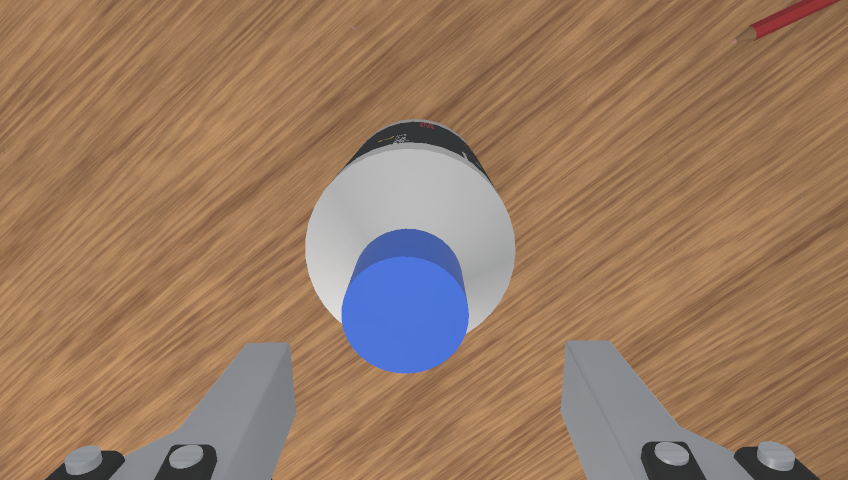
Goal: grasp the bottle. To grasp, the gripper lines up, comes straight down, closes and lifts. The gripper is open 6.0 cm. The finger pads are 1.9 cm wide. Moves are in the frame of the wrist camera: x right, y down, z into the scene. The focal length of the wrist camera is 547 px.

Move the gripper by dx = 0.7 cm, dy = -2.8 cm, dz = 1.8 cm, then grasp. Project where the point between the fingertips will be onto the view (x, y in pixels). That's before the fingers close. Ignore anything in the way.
[455, 252]

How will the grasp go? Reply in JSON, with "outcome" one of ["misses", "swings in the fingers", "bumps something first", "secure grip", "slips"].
{"outcome": "secure grip"}

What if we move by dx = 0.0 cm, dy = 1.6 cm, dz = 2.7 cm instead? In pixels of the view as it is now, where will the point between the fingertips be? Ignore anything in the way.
[427, 410]

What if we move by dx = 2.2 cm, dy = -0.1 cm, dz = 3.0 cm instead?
[505, 348]
